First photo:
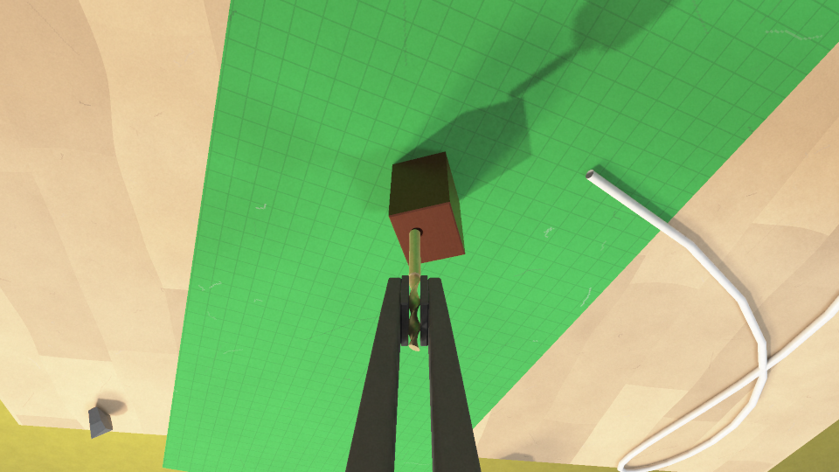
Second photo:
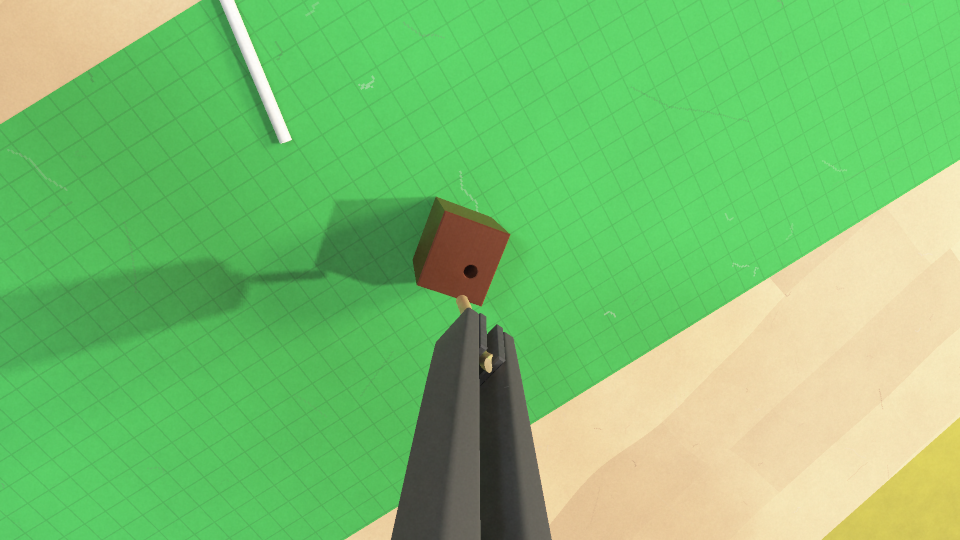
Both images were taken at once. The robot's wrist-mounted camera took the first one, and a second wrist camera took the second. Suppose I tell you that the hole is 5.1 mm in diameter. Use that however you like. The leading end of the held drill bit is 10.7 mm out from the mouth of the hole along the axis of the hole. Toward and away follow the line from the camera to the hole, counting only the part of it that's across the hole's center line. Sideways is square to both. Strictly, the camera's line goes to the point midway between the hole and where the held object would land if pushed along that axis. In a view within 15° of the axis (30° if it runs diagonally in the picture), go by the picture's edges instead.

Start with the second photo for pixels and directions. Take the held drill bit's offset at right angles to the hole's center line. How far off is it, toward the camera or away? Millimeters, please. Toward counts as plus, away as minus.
-4.8 mm
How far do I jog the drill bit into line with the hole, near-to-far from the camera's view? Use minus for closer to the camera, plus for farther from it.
-4.8 mm
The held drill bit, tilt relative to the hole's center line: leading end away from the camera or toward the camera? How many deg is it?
0°
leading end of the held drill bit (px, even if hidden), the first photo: (415, 232)
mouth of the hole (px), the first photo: (416, 232)
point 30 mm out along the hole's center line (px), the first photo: (416, 283)
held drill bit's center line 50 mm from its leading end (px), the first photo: (414, 335)
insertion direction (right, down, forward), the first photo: [0.00, -0.64, 0.77]
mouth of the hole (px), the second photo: (470, 271)
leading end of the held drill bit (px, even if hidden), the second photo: (461, 300)
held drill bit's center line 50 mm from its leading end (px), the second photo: (485, 357)
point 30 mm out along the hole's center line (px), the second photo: (483, 296)
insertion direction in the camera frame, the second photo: [-0.16, -0.25, 0.96]
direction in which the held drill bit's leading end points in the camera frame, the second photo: [-0.16, -0.25, 0.96]
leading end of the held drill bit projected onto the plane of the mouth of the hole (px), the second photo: (458, 291)
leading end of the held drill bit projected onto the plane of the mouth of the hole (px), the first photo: (415, 216)
